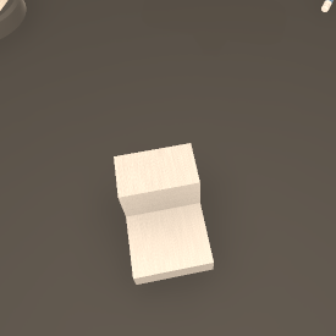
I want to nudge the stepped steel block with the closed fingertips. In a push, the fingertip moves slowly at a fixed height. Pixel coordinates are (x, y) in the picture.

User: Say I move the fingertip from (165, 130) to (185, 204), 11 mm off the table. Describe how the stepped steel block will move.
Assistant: It slides, and turns clockwise by about 35° (seen from above).
